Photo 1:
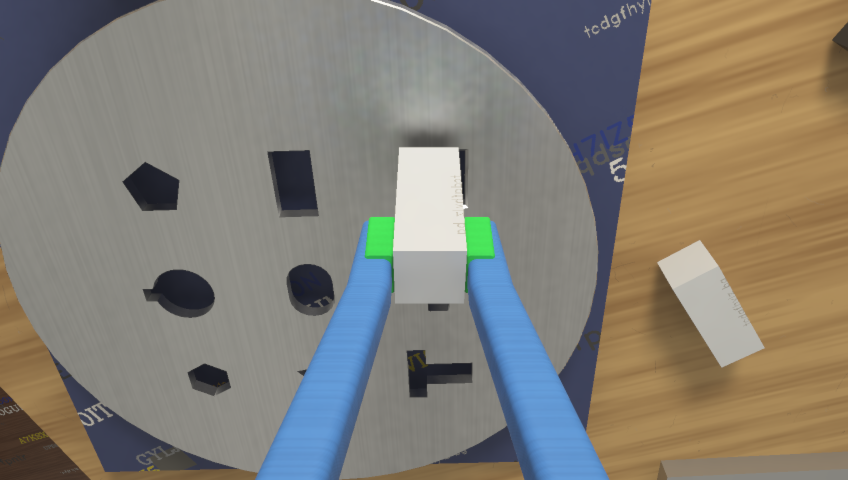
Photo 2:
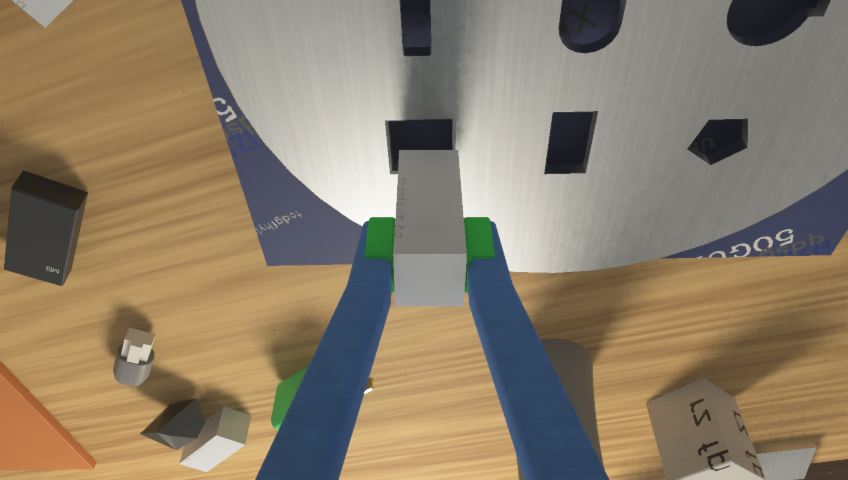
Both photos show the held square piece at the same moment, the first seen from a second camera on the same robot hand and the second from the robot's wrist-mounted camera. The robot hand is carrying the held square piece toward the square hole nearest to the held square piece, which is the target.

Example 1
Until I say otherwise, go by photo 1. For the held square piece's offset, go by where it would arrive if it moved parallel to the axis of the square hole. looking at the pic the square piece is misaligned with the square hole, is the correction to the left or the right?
to the right

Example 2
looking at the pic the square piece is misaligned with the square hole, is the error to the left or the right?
to the left

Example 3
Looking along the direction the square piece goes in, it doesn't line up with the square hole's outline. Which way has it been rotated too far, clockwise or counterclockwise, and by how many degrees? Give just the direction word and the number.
clockwise 2

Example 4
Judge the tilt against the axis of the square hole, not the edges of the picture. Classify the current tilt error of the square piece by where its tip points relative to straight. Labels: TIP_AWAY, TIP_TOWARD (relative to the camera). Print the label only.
TIP_TOWARD

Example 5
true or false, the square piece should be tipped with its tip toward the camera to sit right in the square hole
false

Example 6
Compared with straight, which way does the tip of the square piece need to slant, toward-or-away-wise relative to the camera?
Away from the camera

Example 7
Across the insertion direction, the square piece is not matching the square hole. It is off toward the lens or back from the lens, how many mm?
Toward the lens, 5.7 mm.

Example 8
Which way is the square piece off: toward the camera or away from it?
Toward the camera, 5.7 mm.
